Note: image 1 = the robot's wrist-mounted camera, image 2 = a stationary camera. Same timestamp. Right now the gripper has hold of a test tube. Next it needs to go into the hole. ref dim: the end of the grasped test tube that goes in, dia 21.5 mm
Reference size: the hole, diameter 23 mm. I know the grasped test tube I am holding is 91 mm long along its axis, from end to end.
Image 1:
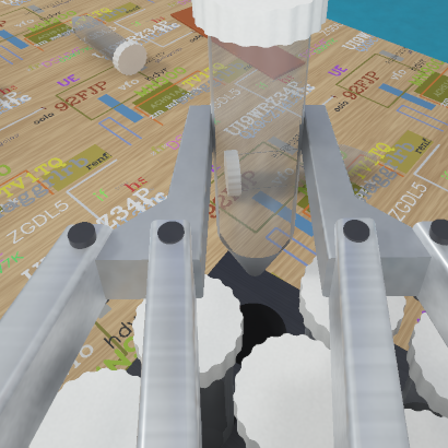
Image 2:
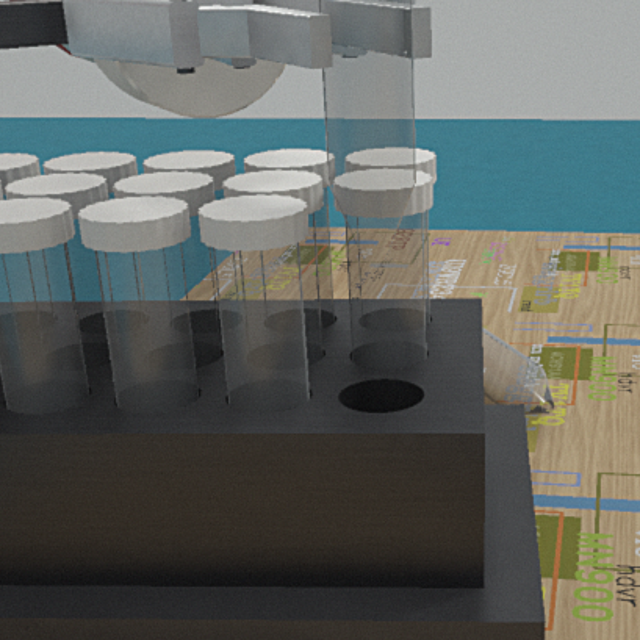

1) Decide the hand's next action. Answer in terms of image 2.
It's lined up and straight, so guide it straight in.
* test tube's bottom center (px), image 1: (254, 268)
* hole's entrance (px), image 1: (253, 333)
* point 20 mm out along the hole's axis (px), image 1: (254, 300)
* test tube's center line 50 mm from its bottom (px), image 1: (257, 141)
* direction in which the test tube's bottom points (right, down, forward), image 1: [-0.01, 0.81, 0.59]
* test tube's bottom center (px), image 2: (375, 259)
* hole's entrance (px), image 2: (381, 395)
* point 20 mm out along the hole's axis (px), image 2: (378, 324)
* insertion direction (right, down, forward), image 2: [0.02, 0.91, 0.42]
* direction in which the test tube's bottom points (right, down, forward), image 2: [0.02, 0.91, 0.42]
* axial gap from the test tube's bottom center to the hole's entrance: 37 mm
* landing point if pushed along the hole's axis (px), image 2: (380, 394)
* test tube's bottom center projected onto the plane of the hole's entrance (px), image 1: (253, 334)
